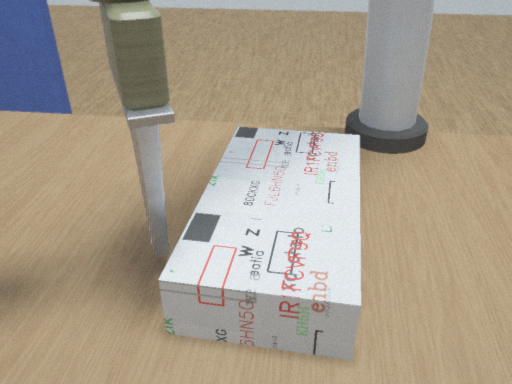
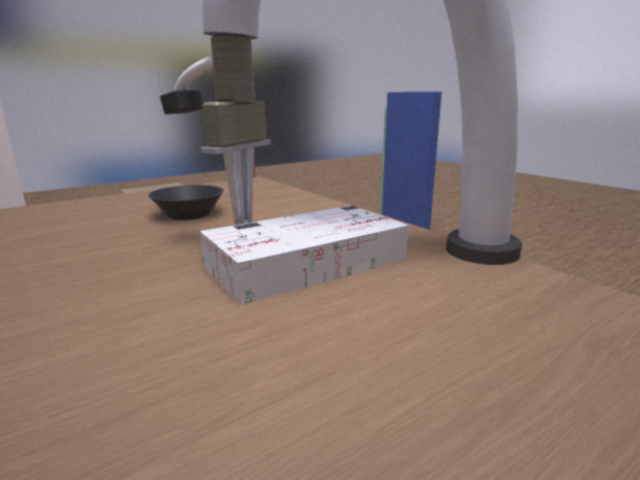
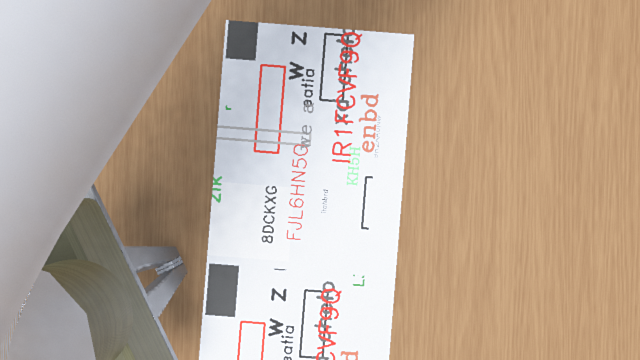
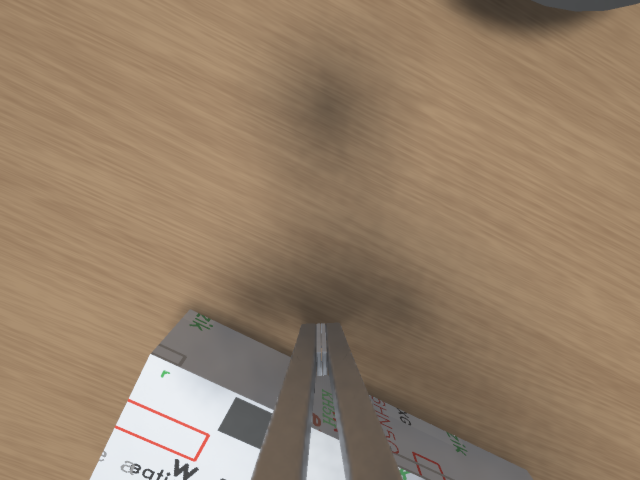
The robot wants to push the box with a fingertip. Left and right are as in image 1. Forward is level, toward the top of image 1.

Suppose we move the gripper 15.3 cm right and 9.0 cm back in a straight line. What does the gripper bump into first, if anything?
The box
